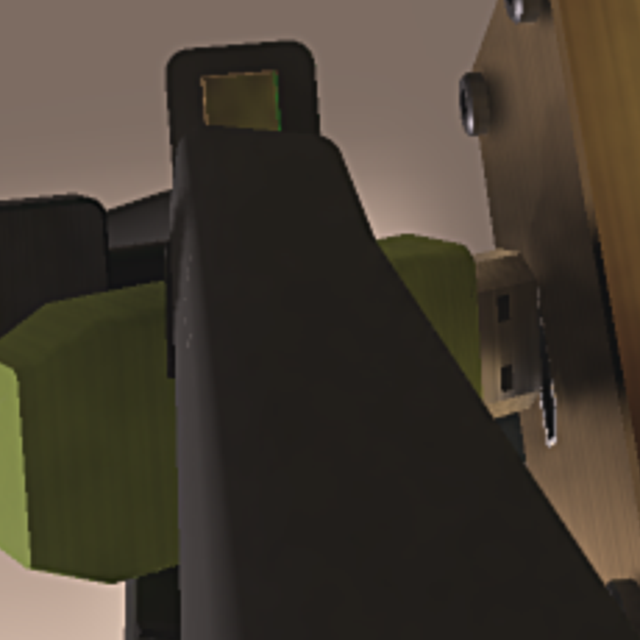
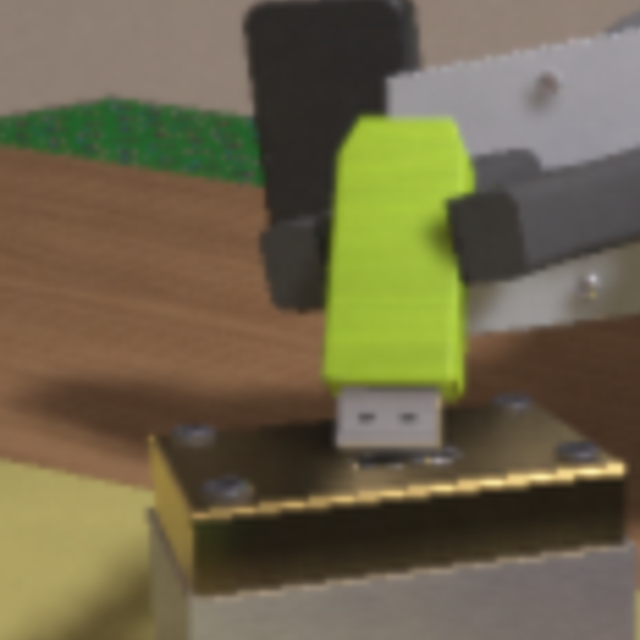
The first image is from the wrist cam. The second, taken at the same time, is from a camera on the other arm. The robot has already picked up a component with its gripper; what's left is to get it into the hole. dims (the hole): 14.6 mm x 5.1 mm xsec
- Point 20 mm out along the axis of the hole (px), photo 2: (400, 321)
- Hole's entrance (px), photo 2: (404, 458)
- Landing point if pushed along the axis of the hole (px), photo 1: (537, 328)
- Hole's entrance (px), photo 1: (540, 353)
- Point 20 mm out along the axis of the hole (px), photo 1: (315, 370)

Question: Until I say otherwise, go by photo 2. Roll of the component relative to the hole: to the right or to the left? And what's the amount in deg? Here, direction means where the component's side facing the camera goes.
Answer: Left, 26 deg
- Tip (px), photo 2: (388, 450)
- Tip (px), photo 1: (523, 329)
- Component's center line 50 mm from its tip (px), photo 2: (408, 131)
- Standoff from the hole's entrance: 1.3 mm

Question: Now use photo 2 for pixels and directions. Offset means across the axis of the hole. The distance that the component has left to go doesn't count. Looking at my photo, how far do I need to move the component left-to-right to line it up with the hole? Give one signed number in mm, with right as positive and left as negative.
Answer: +2.2 mm

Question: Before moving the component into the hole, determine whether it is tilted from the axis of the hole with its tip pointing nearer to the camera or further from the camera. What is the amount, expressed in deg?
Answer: Nearer, 31 deg

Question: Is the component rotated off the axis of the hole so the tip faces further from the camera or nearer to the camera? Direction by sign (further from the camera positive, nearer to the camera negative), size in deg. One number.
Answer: -31
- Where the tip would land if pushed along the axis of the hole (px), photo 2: (388, 459)

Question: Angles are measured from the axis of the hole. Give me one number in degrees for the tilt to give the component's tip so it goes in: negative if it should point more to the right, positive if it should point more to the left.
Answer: -5°
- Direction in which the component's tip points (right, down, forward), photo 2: [-0.03, 0.96, -0.27]
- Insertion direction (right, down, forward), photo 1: [1.00, -0.08, -0.01]
